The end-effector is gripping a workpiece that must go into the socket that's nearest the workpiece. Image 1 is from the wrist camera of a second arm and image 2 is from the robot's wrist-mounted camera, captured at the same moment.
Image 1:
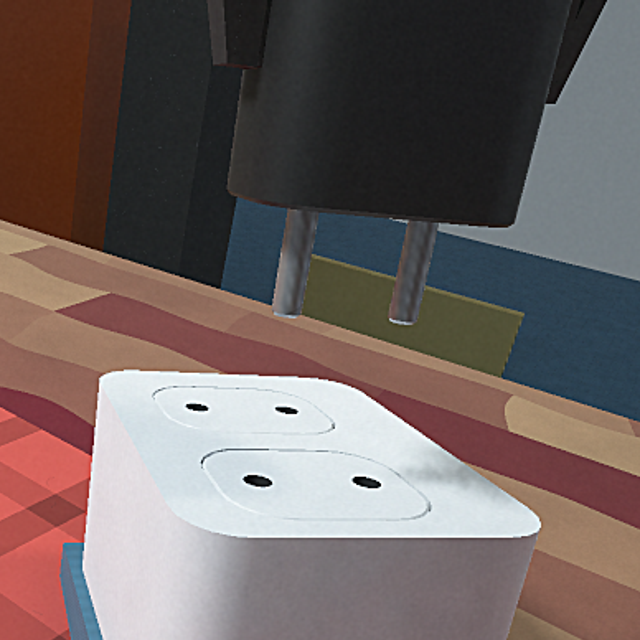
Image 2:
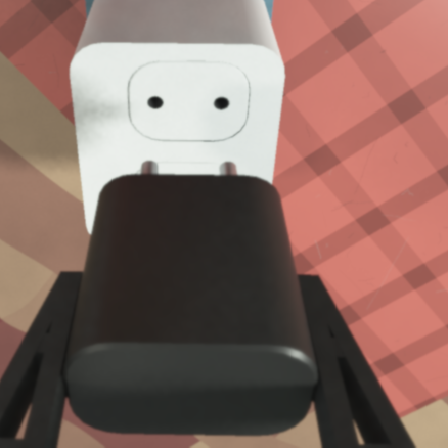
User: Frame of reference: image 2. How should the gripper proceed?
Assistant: It's lined up and straight, so guide it straight in.
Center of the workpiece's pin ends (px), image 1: (344, 318)
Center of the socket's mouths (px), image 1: (312, 481)
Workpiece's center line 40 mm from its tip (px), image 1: (401, 26)
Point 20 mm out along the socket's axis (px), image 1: (336, 362)
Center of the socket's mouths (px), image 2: (188, 103)
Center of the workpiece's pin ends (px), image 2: (188, 166)
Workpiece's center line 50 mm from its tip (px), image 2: (189, 371)
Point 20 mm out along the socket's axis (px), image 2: (188, 147)
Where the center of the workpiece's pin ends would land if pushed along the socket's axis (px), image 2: (188, 103)
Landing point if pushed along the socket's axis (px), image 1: (312, 481)
